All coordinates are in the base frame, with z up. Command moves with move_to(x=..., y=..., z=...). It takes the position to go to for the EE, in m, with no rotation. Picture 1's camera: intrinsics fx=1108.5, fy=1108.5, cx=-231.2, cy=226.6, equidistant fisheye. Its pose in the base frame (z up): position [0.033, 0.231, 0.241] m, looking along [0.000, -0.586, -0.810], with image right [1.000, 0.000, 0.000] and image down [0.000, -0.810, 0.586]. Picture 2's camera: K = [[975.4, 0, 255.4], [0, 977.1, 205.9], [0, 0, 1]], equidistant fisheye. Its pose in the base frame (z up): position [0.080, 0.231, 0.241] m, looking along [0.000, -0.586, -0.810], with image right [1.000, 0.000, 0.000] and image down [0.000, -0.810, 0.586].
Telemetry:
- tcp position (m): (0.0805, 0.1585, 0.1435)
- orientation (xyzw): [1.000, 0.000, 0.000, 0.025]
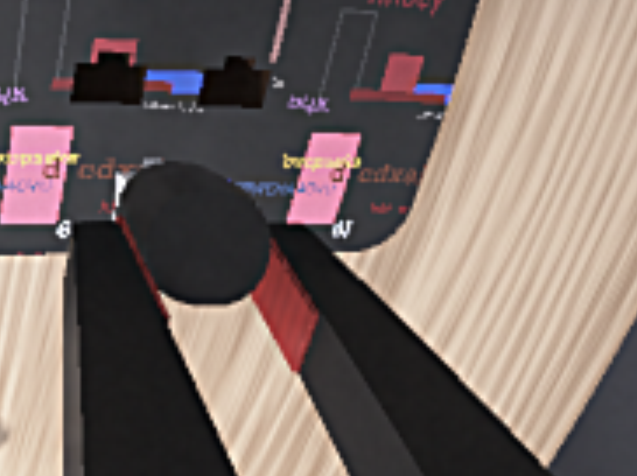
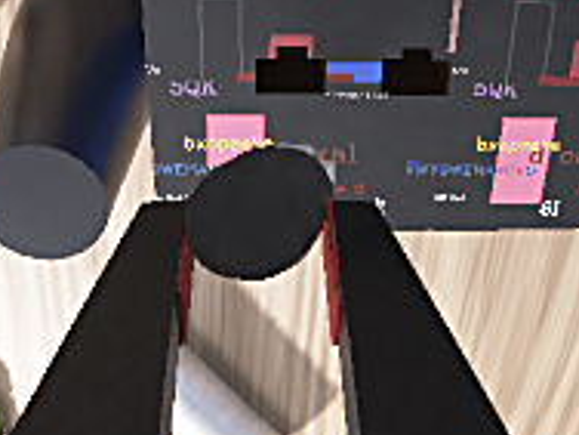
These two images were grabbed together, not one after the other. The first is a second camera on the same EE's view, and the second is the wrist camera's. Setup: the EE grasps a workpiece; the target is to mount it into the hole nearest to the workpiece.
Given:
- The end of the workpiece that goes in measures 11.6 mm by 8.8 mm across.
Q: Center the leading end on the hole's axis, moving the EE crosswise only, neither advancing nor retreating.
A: move_to(x=0.0808, y=0.1607, z=0.1435)
